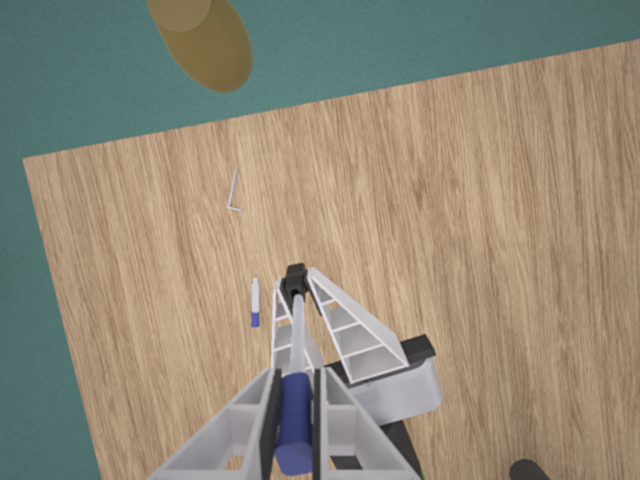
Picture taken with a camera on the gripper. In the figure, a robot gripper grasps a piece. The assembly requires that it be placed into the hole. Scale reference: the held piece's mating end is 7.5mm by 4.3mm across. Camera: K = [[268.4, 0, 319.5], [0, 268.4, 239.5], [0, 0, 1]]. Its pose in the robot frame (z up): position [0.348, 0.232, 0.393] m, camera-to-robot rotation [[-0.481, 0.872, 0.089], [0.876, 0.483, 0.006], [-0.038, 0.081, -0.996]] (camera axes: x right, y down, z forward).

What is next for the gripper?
Shift the piece 2.0 mm to the left and 2.0 mm toward the viewer. Then slide it straight in.
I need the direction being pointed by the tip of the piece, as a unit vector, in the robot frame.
[-0.19, -0.21, -0.96]
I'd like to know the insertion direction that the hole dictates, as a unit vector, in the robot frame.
[-0.22, -0.19, -0.96]
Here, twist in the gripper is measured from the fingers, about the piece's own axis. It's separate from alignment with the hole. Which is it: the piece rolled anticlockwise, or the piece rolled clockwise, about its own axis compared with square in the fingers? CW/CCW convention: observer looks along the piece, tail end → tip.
anticlockwise
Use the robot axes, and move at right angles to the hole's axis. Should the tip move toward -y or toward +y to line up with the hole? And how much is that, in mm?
2.6 mm -y
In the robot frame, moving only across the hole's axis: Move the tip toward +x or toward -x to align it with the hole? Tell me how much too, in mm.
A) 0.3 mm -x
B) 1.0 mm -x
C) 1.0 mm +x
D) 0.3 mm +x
B
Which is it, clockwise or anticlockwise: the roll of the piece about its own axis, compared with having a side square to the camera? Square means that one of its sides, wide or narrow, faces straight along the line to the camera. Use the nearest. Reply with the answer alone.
anticlockwise
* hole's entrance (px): (295, 295)
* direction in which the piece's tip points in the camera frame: [-0.06, -0.34, 0.94]
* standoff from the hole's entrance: 1.5 mm
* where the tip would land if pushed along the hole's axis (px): (299, 298)
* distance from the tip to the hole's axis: 2.9 mm
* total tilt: 3 degrees
